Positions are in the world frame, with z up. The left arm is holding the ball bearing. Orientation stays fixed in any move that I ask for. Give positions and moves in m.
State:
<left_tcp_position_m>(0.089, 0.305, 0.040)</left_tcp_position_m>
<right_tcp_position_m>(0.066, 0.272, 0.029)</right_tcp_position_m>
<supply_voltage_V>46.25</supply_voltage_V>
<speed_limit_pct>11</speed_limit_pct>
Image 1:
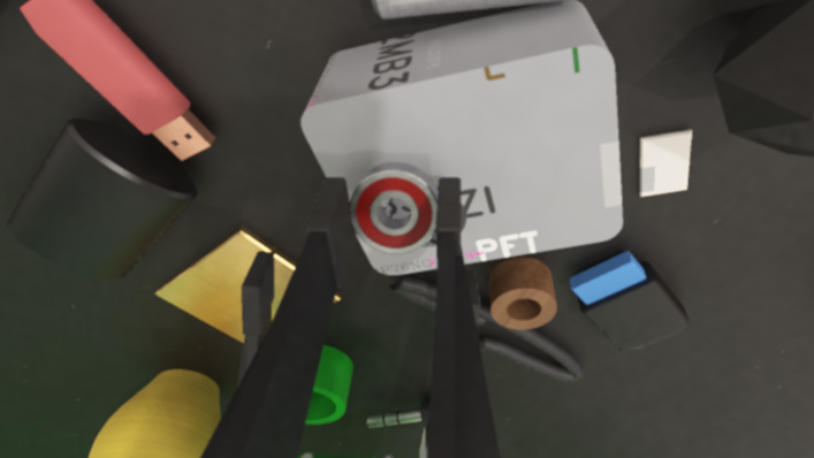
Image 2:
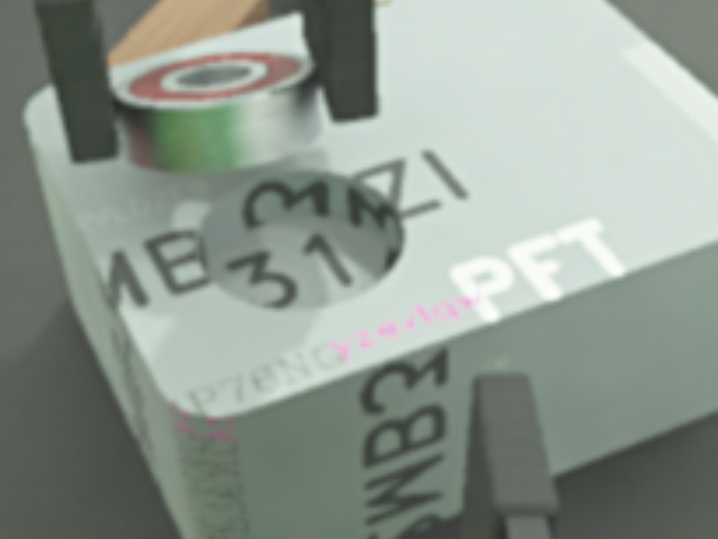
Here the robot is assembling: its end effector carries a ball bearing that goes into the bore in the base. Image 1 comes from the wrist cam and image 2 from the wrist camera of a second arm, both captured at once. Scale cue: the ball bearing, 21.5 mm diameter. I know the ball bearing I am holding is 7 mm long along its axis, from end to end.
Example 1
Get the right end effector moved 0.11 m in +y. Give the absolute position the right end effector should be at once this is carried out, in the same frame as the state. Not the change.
(0.066, 0.382, 0.029)
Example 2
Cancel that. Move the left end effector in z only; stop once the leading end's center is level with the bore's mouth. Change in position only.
(0.000, 0.000, -0.006)
